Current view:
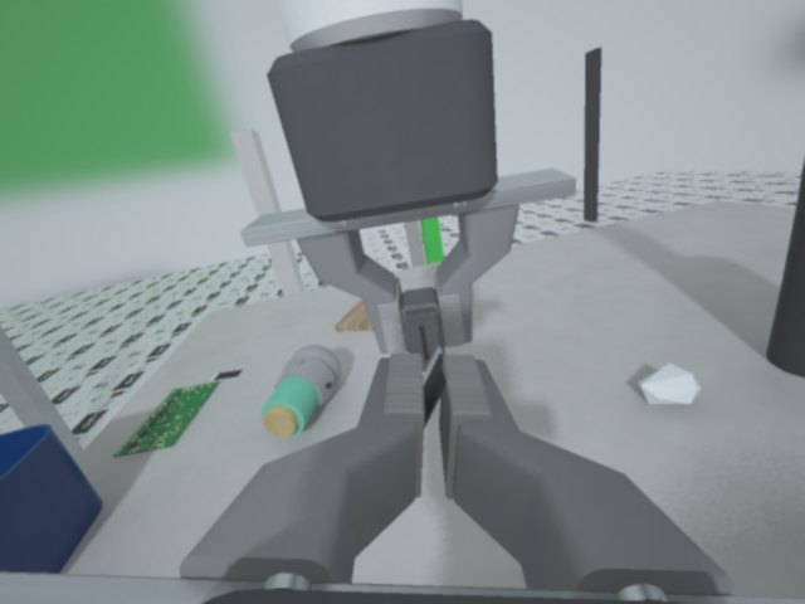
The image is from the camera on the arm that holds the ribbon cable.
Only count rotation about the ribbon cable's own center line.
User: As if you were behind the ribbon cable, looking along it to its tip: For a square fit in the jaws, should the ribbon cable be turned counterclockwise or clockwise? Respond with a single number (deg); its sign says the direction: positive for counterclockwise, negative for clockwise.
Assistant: 24

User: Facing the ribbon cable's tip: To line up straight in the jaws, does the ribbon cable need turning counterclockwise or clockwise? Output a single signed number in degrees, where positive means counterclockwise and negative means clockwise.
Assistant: -24

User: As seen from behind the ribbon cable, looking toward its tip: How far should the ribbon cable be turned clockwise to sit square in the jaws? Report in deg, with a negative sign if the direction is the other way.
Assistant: -24

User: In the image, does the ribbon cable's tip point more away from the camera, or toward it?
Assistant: Away
